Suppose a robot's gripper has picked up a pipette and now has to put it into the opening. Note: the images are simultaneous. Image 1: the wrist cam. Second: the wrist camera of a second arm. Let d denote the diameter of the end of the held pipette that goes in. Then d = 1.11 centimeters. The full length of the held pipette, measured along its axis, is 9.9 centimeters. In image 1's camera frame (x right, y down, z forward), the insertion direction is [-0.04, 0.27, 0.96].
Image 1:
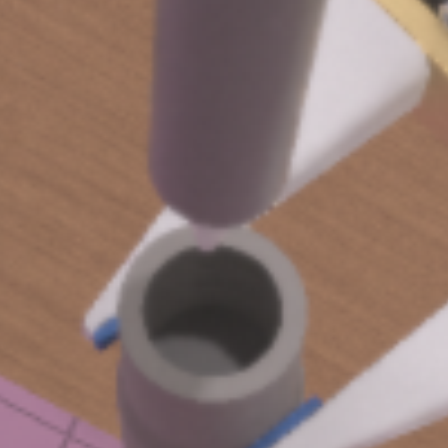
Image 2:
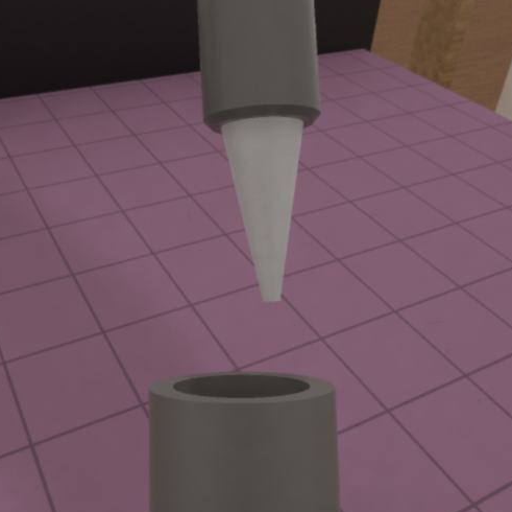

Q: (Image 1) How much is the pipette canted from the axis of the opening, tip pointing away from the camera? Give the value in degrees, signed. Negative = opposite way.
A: 0
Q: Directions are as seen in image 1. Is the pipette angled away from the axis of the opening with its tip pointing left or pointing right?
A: Left
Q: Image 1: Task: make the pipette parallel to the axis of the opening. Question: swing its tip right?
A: Yes
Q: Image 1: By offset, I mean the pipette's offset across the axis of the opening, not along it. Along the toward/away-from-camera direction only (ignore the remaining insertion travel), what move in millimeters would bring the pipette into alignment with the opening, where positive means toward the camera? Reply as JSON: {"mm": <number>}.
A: {"mm": 4.8}
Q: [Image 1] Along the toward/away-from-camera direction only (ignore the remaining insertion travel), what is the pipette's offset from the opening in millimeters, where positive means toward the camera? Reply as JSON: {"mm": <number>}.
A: {"mm": -4.8}
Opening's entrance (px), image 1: [212, 310]
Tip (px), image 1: [207, 243]
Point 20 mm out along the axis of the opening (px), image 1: [214, 253]
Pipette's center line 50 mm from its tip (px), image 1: [233, 53]
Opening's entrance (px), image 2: [241, 385]
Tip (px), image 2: [271, 300]
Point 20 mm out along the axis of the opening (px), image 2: [237, 234]
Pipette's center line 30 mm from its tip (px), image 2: [259, 77]
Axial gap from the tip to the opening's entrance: 11.1 mm
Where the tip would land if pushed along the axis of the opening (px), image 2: [274, 388]
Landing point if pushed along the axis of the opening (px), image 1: [206, 275]
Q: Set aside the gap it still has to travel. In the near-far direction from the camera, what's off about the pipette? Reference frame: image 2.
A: It's too near the camera.
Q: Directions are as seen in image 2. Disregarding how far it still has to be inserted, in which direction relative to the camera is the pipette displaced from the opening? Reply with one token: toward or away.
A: toward
